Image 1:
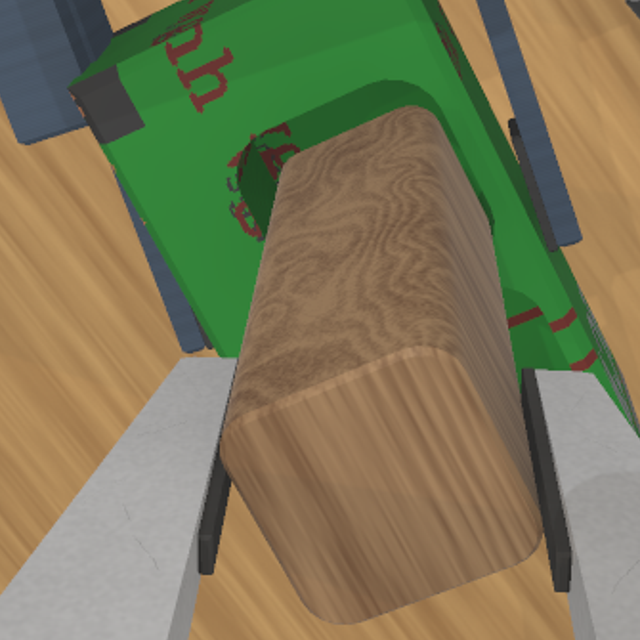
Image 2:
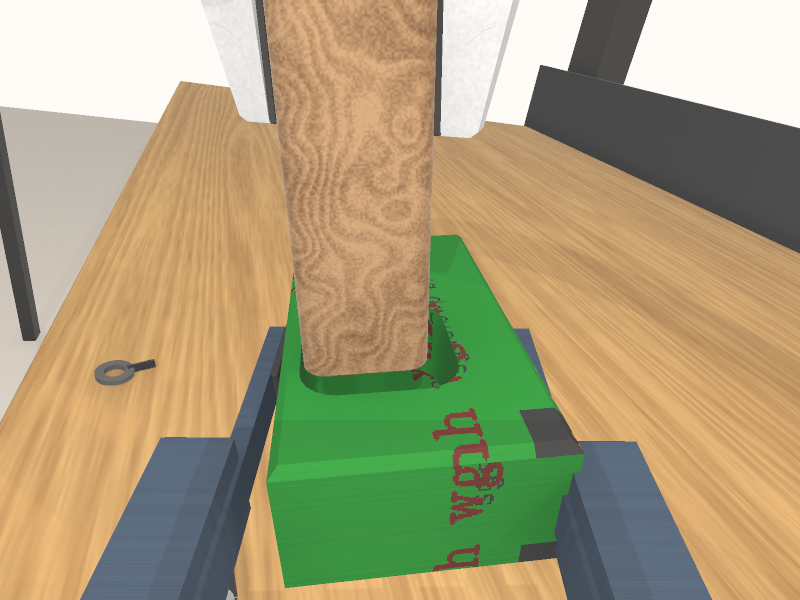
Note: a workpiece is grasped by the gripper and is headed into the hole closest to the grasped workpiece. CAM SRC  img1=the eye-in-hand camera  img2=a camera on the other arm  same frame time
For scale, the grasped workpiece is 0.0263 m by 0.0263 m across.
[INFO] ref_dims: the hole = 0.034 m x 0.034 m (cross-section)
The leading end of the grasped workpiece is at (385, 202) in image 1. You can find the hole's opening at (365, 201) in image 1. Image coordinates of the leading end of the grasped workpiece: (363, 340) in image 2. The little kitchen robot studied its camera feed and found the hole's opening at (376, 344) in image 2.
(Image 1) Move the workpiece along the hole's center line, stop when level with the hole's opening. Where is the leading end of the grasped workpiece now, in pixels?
(385, 201)

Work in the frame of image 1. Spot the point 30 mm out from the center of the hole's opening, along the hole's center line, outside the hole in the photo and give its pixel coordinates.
(360, 298)

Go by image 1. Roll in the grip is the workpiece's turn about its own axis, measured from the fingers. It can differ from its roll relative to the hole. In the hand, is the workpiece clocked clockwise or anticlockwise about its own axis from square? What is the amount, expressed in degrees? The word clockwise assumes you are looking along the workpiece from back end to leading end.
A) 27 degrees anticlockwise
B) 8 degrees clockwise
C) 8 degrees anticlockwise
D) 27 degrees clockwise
A

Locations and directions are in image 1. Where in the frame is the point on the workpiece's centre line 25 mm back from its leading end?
(384, 281)

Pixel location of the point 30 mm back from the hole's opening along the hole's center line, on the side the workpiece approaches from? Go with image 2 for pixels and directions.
(373, 219)

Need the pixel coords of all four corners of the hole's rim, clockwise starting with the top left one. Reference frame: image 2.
(304, 311), (436, 303), (466, 385), (297, 398)

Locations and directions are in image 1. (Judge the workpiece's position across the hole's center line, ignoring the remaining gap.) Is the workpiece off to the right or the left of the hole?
It's off to the right.

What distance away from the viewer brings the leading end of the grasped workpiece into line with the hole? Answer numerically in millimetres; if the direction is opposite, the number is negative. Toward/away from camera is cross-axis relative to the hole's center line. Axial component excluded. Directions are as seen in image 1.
0.2

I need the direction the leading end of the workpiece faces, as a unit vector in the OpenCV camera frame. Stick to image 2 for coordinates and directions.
[0.00, 0.87, 0.49]

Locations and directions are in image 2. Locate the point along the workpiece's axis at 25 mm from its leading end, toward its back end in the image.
(359, 238)

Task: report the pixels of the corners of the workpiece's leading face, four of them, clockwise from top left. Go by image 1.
(275, 165), (423, 99), (493, 239), (348, 300)

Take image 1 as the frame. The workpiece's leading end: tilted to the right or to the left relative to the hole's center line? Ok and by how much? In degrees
0 degrees

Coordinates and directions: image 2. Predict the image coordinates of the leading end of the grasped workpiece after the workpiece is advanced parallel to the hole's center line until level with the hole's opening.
(364, 342)
